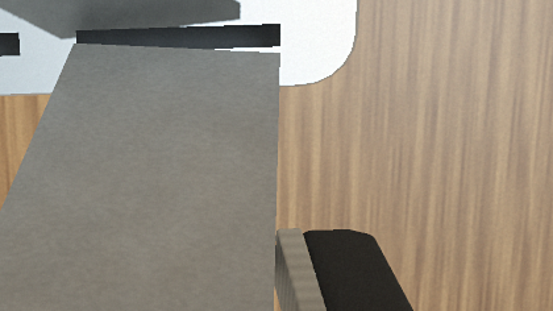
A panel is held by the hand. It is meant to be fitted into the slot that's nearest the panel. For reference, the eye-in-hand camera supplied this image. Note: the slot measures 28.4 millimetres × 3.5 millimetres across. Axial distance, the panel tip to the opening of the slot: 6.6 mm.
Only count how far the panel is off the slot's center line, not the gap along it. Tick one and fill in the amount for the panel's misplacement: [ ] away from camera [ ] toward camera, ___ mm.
Toward camera, 1 mm
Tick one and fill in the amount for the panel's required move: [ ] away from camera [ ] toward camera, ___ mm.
Away from camera, 1 mm
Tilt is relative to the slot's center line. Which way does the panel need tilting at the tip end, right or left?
Left
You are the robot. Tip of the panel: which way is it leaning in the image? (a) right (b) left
a
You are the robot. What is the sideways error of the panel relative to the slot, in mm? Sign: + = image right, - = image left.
-1 mm
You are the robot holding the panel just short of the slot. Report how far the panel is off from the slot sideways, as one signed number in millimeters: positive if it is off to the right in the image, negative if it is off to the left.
-1 mm
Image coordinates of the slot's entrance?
(178, 38)
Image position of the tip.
(175, 56)
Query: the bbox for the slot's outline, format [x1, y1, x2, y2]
[75, 23, 281, 53]
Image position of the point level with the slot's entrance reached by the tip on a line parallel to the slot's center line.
(169, 36)
